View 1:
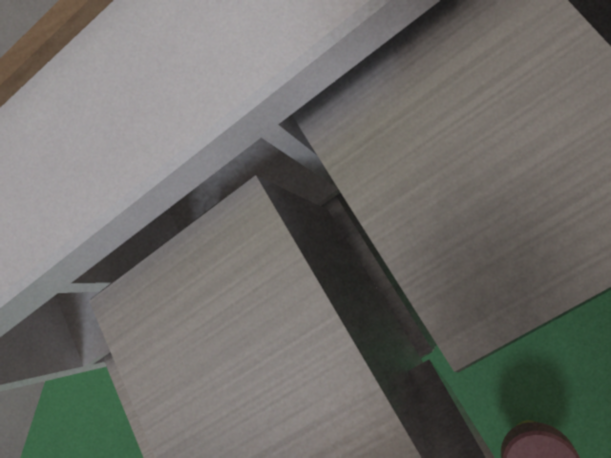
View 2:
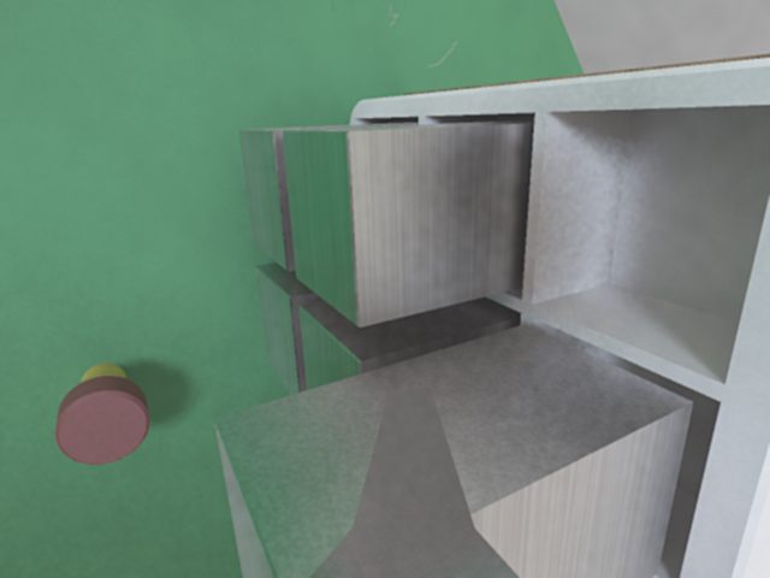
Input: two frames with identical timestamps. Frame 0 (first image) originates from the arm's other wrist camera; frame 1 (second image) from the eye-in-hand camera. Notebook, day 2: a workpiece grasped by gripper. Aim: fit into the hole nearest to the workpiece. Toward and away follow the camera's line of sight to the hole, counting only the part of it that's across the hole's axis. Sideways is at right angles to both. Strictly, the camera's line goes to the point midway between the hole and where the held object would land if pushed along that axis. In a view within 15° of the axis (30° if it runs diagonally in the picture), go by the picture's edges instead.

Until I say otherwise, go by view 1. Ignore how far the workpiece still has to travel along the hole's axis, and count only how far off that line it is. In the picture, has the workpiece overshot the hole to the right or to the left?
It has overshot to the left.
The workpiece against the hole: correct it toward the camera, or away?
toward the camera
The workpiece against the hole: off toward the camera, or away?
away
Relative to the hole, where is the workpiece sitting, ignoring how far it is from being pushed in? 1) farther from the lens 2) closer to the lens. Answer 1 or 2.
1
